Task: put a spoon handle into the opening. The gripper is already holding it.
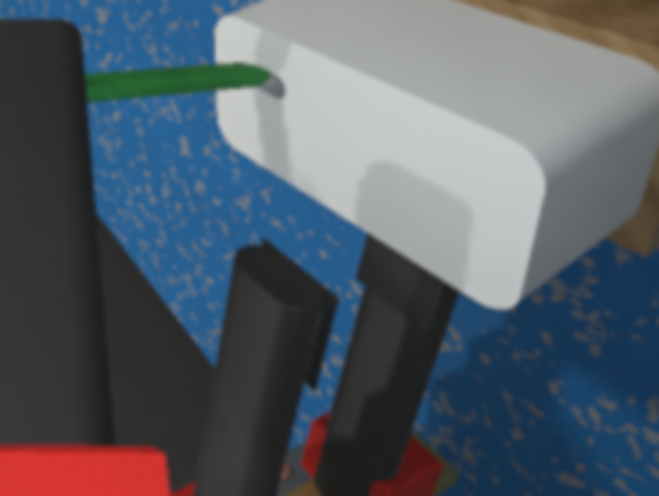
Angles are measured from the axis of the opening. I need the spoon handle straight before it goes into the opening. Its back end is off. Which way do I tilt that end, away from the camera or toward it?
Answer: Away from the camera.
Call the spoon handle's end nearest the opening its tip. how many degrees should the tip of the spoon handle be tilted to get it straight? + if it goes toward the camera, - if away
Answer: +9°
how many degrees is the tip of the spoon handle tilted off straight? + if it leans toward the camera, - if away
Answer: -9°
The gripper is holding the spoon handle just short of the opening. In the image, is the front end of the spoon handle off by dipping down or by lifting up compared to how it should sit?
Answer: down
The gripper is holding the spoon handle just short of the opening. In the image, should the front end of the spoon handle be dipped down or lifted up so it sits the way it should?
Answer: up
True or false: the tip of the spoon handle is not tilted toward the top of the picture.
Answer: True
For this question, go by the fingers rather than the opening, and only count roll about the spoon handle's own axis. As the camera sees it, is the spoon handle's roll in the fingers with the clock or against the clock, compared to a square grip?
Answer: against the clock
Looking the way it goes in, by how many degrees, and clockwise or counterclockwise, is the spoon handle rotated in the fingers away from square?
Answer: It's rotated 20° counterclockwise away from square.
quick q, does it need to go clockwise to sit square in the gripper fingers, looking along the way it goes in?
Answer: yes
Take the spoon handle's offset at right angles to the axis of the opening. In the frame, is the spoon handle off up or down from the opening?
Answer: up
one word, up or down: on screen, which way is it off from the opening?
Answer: up
